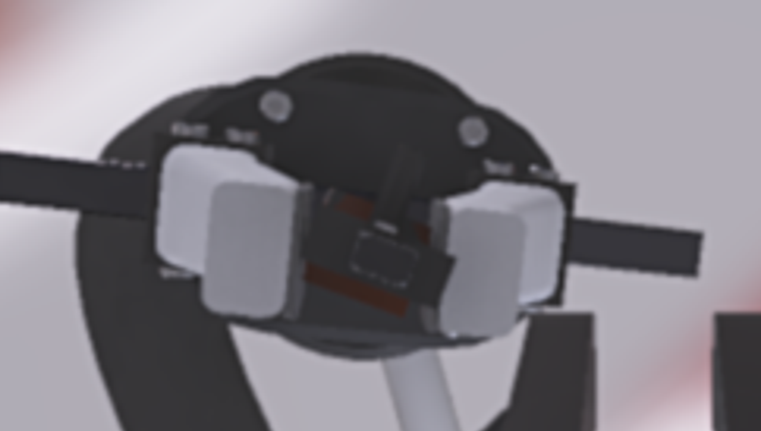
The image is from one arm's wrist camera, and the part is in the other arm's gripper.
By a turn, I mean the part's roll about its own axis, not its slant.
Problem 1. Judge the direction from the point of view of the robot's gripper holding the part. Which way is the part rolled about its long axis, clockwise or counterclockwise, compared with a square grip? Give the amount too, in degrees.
counterclockwise, 15°

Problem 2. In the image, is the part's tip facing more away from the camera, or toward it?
toward

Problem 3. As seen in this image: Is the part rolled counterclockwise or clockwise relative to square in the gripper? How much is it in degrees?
clockwise, 15°

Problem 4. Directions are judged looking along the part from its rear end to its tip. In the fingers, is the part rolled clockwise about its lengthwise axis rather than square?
no

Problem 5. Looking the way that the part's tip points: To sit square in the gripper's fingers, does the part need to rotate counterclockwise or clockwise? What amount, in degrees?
clockwise, 15°
